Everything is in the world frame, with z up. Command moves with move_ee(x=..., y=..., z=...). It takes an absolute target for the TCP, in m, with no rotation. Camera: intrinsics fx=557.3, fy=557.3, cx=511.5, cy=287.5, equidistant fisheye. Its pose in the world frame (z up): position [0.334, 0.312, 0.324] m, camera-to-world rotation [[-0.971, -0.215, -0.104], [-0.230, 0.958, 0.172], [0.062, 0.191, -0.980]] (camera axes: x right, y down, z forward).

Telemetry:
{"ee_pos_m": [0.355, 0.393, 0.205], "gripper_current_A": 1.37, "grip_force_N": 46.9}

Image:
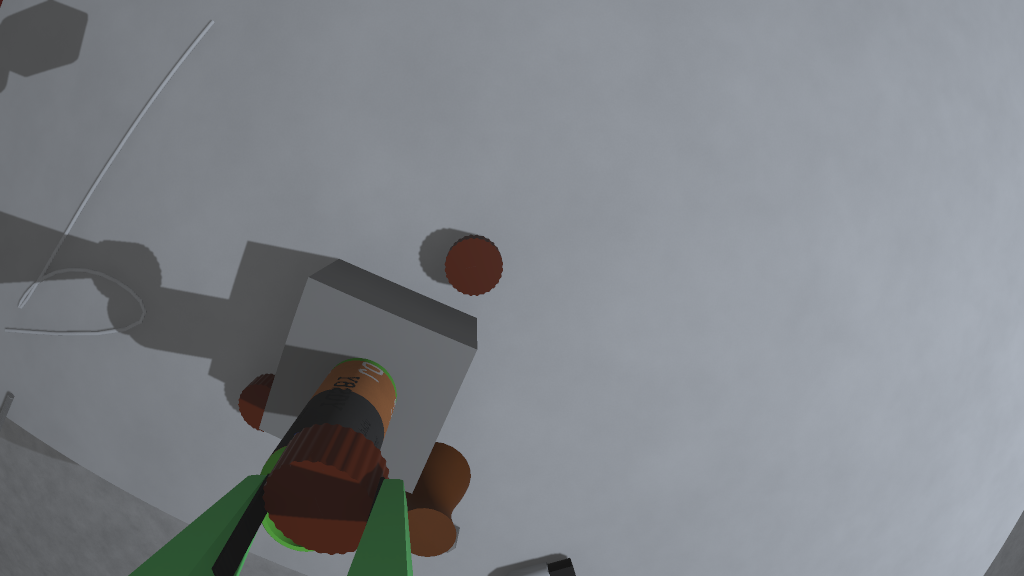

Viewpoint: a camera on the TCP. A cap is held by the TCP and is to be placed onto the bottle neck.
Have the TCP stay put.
move_ee(x=0.355, y=0.393, z=0.205)
